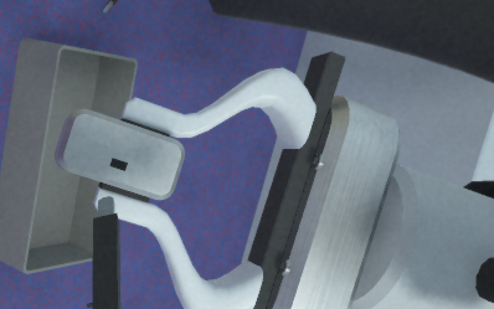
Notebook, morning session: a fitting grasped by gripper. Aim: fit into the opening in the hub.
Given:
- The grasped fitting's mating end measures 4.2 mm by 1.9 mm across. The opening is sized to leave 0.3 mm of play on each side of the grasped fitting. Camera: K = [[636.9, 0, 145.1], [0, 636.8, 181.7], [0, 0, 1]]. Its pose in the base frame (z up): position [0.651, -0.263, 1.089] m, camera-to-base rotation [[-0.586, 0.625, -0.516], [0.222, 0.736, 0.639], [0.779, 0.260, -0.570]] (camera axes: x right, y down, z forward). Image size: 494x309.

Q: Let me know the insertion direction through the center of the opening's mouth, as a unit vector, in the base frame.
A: [-0.41, 0.54, -0.73]
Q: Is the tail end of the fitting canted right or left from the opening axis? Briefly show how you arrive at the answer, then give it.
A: Tip at (106, 198)
30 mm back along its center line: (106, 258)
If it were straight, that would be at (125, 208)
The difference has a component of 17.6 px left
At about 4.32 px/mm, that's 17.6 / 4.32 = 4.1 mm
Its tail end leans asin(4.1 / 30) = 8° that way, so its tip points right
Answer: left
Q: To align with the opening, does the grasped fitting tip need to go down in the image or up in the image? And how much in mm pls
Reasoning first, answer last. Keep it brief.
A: Tip at (106, 198), opening at (118, 164)
Gap along the axis ≈ 6.2 mm
Pushed straight in, it lands at (103, 196)
Its miss has a component of 31.8 px down in the image
Scale that way ≈ 3.53 px/mm
Offset = 31.8 / 3.53 = 9.0 mm
Answer: up, 9.0 mm
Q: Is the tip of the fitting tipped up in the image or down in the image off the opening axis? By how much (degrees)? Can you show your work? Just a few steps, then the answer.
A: Tip at (106, 198)
30 mm back along its center line: (106, 258)
If it were straight, that would be at (125, 208)
The difference has a component of 51.4 px down in the image
At about 4.34 px/mm, that's 51.4 / 4.34 = 11.8 mm
Its tail end leans asin(11.8 / 30) = 23° that way, so its tip points up in the image
Answer: up, 23°
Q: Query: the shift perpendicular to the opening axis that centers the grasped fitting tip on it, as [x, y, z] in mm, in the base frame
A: [-8.5, -5.4, 0.8]
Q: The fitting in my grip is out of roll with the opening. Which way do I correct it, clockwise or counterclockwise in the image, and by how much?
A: Clockwise, by 33°.
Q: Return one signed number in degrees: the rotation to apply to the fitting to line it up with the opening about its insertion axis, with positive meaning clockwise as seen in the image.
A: 33
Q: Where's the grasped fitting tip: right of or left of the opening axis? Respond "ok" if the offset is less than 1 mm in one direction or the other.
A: left
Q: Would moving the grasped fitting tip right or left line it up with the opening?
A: right
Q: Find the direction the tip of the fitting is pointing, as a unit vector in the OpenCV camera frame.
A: [-0.06, -0.44, 0.90]
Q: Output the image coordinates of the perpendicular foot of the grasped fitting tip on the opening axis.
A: (122, 165)
